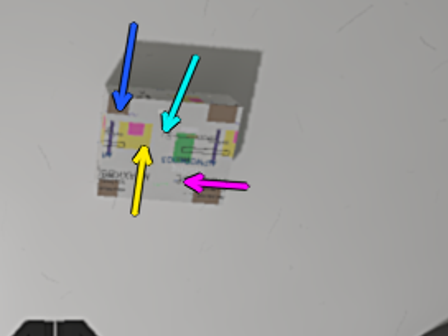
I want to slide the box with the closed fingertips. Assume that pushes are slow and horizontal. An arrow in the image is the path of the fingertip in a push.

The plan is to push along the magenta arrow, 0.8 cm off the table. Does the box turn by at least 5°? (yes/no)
yes
